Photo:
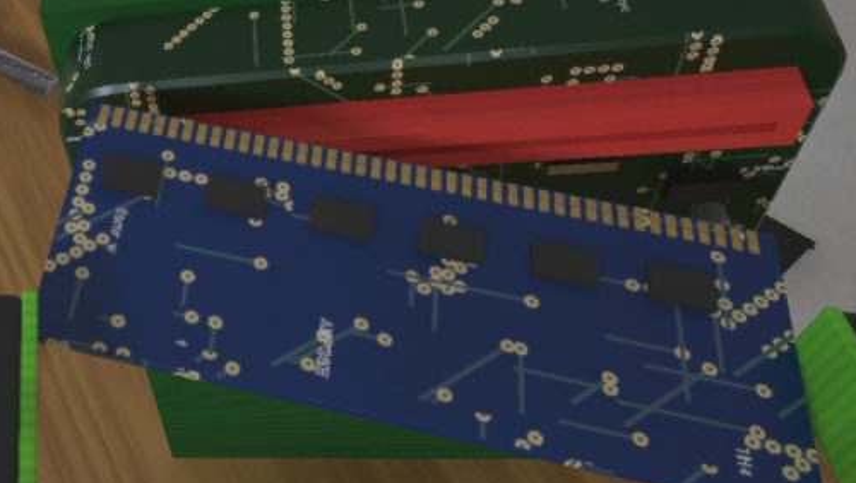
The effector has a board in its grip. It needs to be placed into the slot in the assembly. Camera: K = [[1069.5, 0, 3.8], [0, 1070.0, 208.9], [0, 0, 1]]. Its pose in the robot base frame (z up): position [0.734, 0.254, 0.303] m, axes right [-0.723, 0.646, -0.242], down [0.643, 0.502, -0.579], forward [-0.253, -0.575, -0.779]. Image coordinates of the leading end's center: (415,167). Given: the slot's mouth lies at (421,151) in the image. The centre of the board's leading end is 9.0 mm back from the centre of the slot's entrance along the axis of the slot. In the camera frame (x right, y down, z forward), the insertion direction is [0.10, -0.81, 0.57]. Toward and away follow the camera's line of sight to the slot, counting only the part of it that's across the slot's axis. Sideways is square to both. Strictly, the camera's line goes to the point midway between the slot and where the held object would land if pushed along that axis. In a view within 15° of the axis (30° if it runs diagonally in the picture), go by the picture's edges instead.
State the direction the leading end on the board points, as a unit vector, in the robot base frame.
[-0.83, -0.55, -0.05]
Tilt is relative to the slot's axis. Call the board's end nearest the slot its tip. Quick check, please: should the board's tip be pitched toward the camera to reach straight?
Yes
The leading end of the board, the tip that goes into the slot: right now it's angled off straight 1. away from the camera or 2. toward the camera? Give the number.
1
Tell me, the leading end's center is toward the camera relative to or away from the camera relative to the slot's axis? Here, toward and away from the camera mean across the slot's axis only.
Toward
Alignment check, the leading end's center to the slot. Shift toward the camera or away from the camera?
Away
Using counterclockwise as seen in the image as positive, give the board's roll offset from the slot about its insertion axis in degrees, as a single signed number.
-13.7
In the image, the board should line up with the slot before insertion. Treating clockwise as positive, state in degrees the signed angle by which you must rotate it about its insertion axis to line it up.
-13.7°
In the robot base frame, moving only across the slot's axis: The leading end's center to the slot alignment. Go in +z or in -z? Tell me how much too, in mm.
8.1 mm -z
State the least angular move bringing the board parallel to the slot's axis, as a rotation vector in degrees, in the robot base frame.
[-2, 2, 9]
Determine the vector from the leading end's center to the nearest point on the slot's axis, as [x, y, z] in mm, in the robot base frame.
[-1.5, 1.7, -8.1]
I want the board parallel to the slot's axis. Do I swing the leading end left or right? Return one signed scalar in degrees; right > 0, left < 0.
-8.0
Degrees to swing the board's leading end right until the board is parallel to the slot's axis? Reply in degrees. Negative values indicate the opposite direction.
-8.0
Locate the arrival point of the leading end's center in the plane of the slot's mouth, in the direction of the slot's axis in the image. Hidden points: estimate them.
(408,117)
